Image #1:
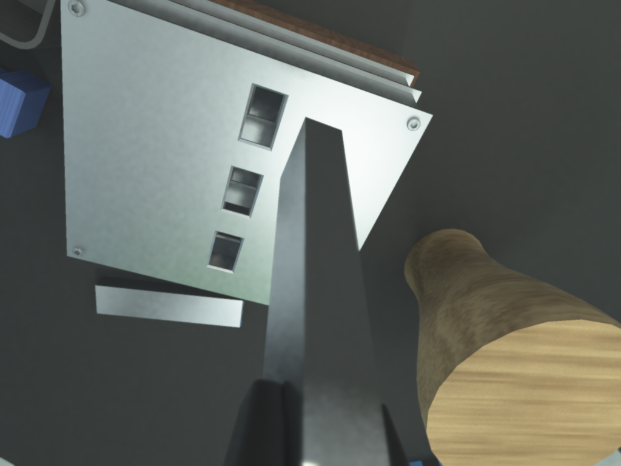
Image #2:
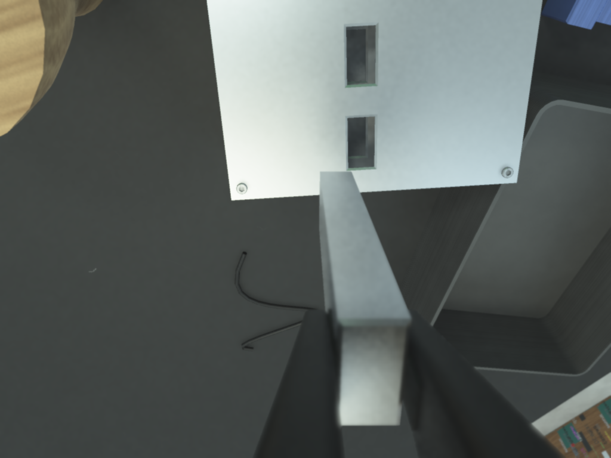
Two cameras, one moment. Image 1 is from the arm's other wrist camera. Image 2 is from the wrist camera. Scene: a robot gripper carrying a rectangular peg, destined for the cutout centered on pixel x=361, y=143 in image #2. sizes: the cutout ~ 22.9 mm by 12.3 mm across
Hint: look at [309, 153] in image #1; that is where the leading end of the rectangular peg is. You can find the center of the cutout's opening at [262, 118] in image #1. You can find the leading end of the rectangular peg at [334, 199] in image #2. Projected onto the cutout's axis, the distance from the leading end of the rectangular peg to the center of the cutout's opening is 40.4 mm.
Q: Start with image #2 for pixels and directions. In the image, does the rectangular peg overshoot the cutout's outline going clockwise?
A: Yes.

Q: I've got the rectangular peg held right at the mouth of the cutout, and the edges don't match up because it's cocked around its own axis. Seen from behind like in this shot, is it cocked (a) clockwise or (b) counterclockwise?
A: a

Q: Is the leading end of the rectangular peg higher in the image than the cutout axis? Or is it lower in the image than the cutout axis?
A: Lower

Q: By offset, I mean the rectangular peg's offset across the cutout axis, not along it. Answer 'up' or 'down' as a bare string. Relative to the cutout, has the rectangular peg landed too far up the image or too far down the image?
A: down

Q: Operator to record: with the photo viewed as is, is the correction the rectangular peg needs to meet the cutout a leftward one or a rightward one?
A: Rightward

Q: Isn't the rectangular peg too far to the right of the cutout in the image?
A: No
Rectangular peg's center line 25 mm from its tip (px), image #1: [310, 200]
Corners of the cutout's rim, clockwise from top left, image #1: [253, 86], [285, 96], [269, 148], [240, 139]
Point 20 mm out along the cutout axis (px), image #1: [255, 142]
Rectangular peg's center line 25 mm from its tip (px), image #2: [339, 223]
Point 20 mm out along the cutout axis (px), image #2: [369, 152]
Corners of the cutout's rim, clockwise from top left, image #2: [347, 118], [375, 116], [374, 167], [348, 168]
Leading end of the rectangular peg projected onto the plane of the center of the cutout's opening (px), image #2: [325, 172]
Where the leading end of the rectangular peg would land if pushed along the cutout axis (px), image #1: [313, 102]

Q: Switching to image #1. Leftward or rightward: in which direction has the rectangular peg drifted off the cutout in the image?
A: Rightward

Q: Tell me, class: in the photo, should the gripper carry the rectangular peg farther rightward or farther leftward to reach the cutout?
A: It should carry it farther leftward.
